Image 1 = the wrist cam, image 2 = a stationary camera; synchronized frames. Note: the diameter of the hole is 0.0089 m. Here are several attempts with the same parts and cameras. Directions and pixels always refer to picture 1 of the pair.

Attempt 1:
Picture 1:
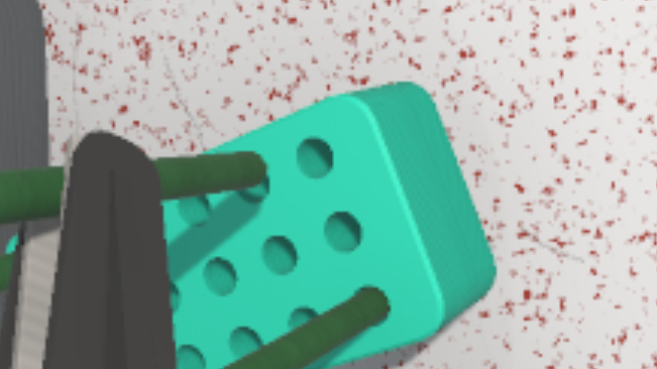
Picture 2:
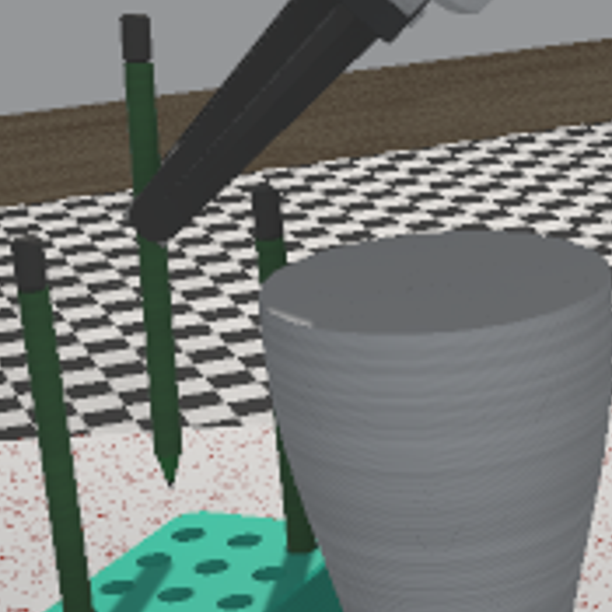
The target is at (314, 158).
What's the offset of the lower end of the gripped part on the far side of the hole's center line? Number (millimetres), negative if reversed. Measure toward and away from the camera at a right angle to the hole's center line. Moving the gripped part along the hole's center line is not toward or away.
+3

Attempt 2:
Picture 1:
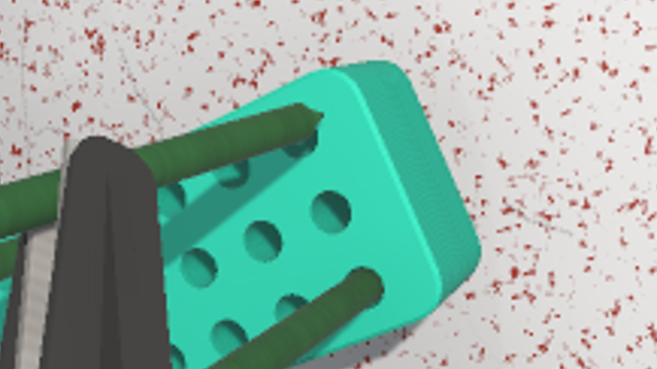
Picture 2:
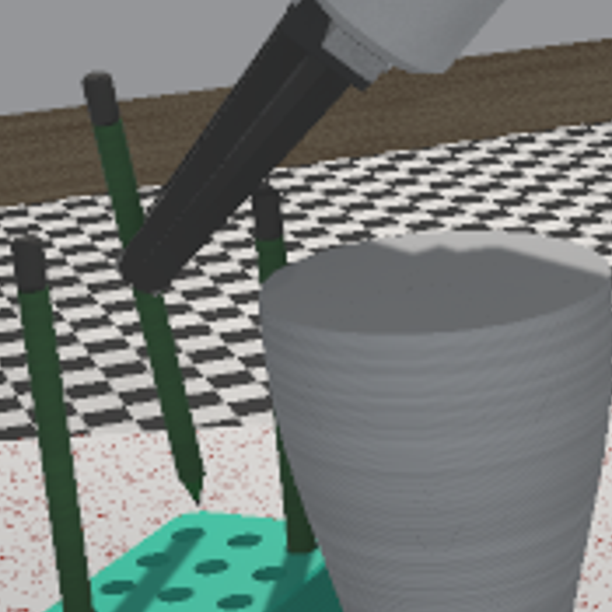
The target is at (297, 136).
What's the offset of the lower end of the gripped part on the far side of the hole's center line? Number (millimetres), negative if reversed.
-8

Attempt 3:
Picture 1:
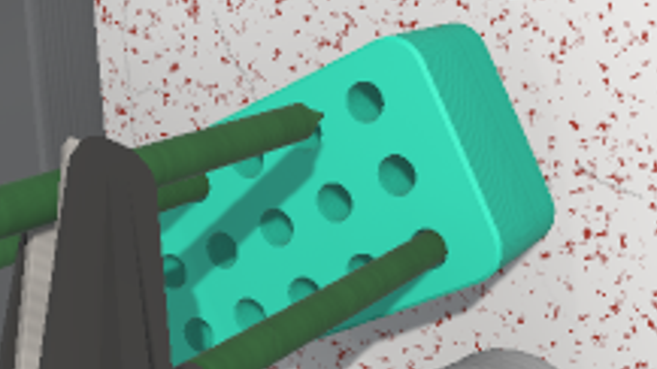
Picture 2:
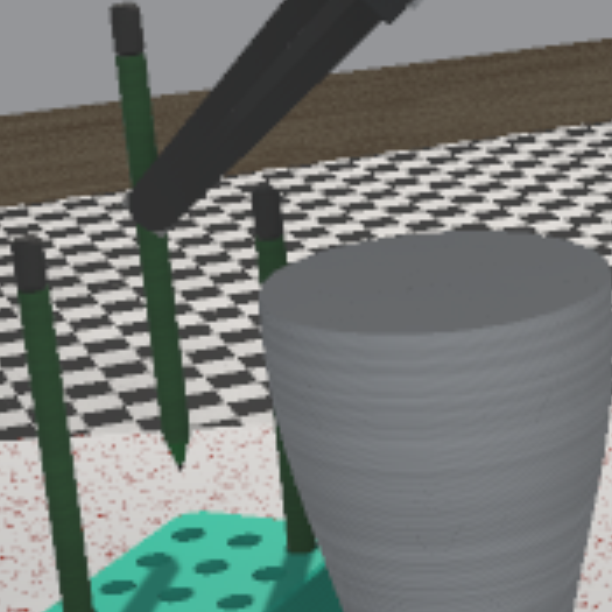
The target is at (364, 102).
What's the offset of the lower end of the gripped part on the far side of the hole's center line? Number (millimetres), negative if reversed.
0
